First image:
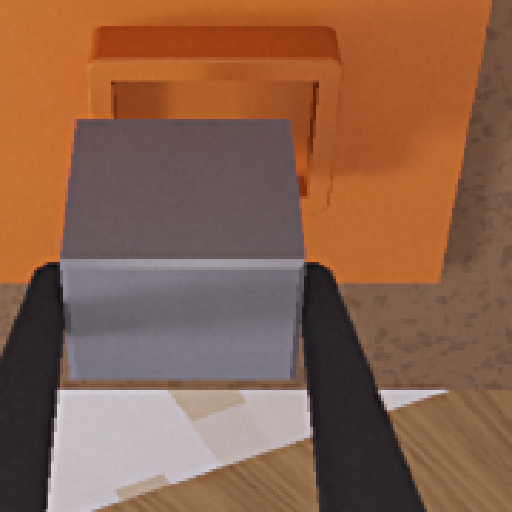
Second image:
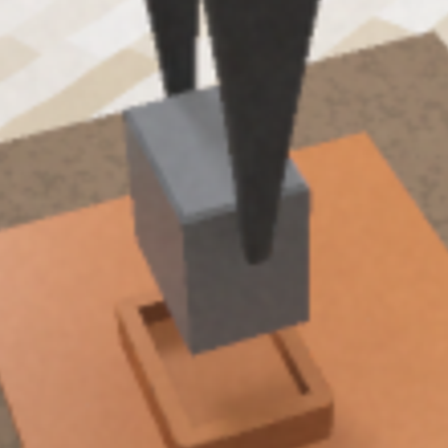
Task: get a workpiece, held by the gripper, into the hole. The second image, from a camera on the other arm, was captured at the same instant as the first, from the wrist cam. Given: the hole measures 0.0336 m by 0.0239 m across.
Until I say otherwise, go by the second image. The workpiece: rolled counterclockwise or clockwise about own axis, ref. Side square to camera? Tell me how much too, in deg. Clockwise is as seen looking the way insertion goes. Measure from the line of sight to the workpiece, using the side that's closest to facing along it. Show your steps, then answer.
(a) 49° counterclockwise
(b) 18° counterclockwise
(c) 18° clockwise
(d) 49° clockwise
Across its leading end, its midline runs from (167, 298) to (271, 268)
Square to the camera, that would run from (164, 286) to (275, 280)
So it's rolled about 18° counterclockwise
Answer: b
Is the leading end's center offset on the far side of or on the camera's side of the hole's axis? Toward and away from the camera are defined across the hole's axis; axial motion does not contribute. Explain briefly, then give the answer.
The second image: leading end at (219, 283), hole at (221, 348)
The first image: leading end at (183, 176), hole at (213, 141)
Let g be the gap along the axis, d the offset away from the second image's camera, and s the offset to the right in the second image
s ≈ 0.4 mm
In the second image it looks 12.5 mm out along the axis: 0.67 g + 0.74 d = 12.5
In the first image it looks -5.1 mm across the axis (right is positive): -0.93 d + 0.36 s = -5.1
Solving: g = 12.4 mm, d = 5.6 mm
Answer: Far side
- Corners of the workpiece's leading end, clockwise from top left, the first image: (83, 120), (283, 120), (276, 227), (90, 227)
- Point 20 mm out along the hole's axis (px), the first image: (216, 215)
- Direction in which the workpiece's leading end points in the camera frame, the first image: [0.00, -0.67, 0.74]
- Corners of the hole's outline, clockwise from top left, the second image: (136, 307), (247, 275), (311, 392), (192, 428)
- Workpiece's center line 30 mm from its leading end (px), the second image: (214, 164)
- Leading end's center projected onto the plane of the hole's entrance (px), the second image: (222, 327)
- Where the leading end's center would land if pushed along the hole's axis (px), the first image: (183, 131)
